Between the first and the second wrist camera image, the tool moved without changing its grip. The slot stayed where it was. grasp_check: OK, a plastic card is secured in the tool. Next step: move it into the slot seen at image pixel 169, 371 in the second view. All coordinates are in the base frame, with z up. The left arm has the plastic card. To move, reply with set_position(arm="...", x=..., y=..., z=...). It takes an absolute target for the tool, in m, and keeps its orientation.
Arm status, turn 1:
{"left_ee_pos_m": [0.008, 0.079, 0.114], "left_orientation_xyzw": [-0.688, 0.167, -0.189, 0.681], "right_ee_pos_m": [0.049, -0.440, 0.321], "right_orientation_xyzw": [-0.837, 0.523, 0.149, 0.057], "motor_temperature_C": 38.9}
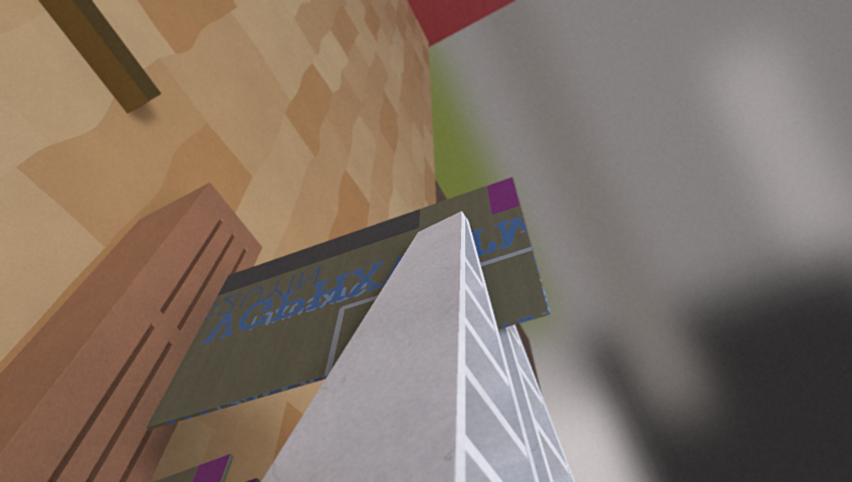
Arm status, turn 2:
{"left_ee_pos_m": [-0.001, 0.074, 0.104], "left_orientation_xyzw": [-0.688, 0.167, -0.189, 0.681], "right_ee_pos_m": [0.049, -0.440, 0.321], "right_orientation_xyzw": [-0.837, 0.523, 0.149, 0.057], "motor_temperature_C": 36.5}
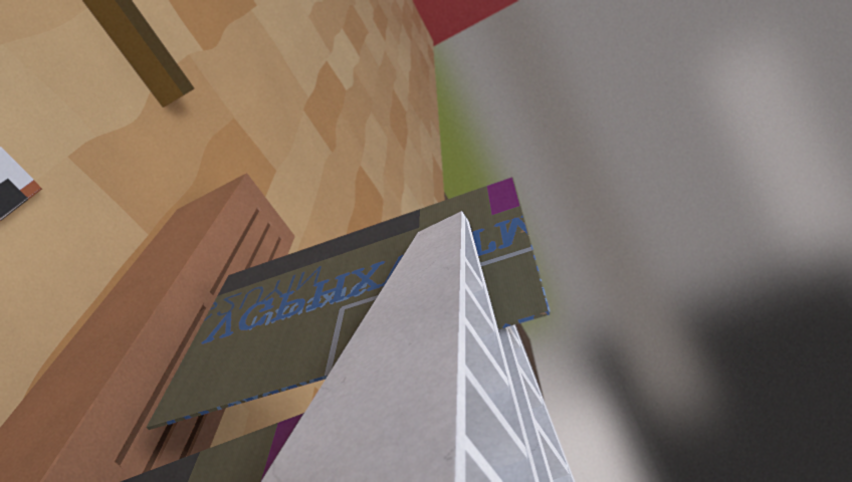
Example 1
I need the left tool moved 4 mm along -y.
set_position(arm="left", x=-0.001, y=0.070, z=0.104)
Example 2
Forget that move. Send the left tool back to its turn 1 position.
set_position(arm="left", x=0.008, y=0.079, z=0.114)
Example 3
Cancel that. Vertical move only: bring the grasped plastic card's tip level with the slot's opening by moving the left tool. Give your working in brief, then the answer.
Now at [-0.001, 0.074, 0.104]
Move by [0.000, 0.000, -0.013]
x: -0.001 + 0.000 = -0.001
y: 0.074 + 0.000 = 0.074
z: 0.104 - 0.013 = 0.091
So: set_position(arm="left", x=-0.001, y=0.074, z=0.091)
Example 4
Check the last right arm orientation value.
[-0.837, 0.523, 0.149, 0.057]
